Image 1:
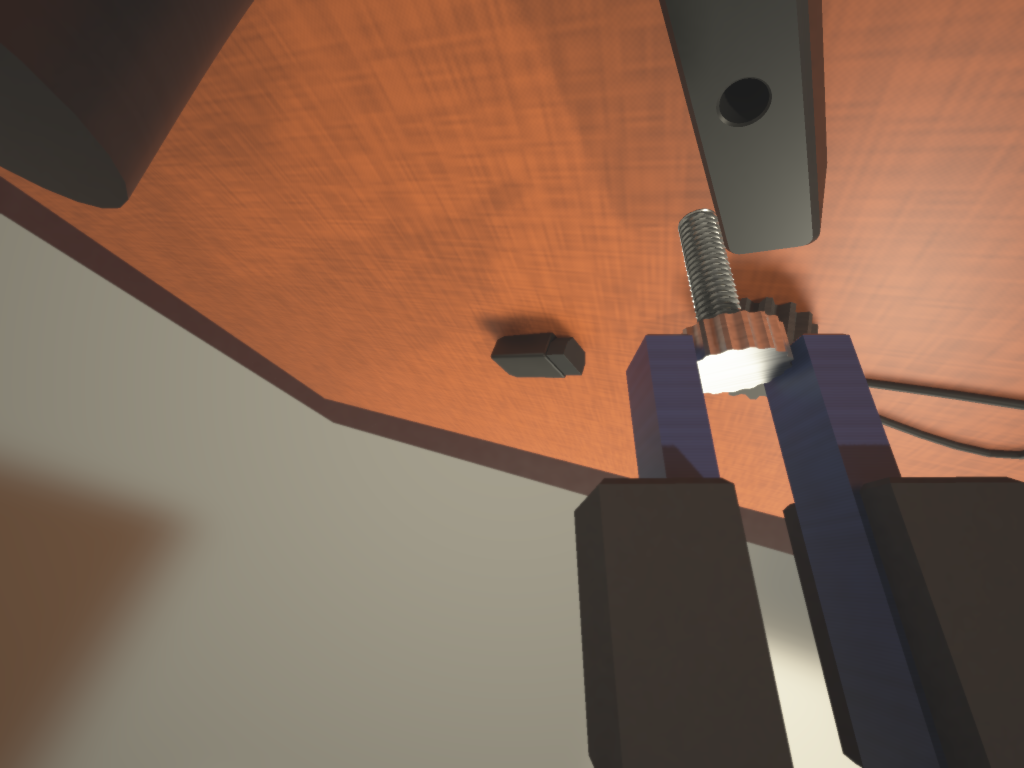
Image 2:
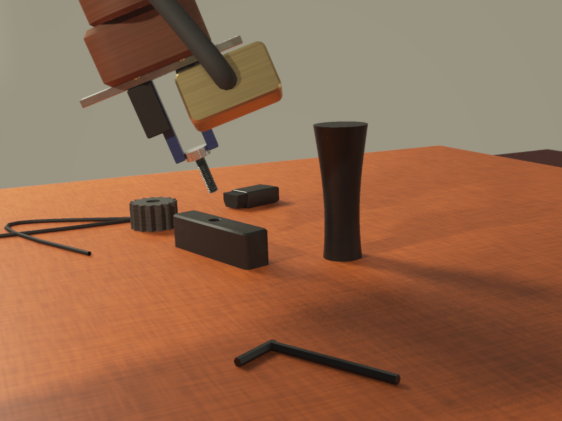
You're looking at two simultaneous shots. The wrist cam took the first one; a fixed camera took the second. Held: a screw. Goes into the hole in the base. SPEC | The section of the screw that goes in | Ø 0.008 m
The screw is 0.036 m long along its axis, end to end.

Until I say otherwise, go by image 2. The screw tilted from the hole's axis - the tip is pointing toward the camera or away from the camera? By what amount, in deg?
1 deg away
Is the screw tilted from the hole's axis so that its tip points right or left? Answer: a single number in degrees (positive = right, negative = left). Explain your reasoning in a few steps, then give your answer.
Tip at (213, 191)
30 mm back along its center line: (198, 155)
If it were straight, that would be at (211, 152)
The difference has a component of 13.6 px left
At about 1.34 px/mm, that's 13.6 / 1.34 = 10.1 mm
Its rear end leans asin(10.1 / 30) = 20° that way, so its tip points right
=> 20
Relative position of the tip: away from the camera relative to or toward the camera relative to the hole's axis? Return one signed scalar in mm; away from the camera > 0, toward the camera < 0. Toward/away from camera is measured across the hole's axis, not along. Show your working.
Image 2: tip at (213, 191), hole at (214, 219)
Image 1: tip at (696, 221), hole at (743, 103)
Let g be the gap along the axis, d the offset away from image 2's camera, and s the offset to the right in image 2
s ≈ 0.4 mm
In image 2 it looks 21.6 mm out along the axis: 0.97 g + 0.22 d = 21.6
In image 1 it looks 21.1 mm out along the axis: 0.53 g + 0.82 d - 0.22 s = 21.1
Solving: g = 19.2 mm, d = 13.4 mm
=> 13.4
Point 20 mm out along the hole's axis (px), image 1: (727, 172)
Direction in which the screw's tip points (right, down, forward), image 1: [0.00, -0.91, 0.41]
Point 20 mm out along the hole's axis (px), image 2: (213, 193)
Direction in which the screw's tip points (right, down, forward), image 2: [0.37, 0.90, 0.25]
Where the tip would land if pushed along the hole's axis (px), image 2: (215, 215)
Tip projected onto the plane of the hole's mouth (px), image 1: (711, 161)
